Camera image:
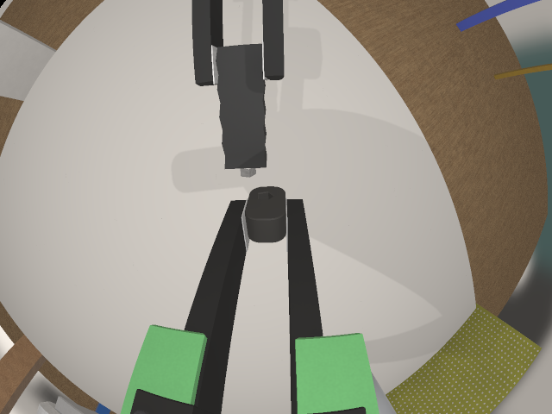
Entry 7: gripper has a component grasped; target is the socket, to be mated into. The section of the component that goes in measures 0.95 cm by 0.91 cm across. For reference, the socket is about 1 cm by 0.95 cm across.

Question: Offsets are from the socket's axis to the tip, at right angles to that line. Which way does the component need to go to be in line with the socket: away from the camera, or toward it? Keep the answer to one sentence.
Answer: It needs to go toward the camera.

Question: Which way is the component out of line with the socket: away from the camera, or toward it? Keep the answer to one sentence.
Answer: It is out of line away from the camera.

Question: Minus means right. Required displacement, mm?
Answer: -9.2 mm

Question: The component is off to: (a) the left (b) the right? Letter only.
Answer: a
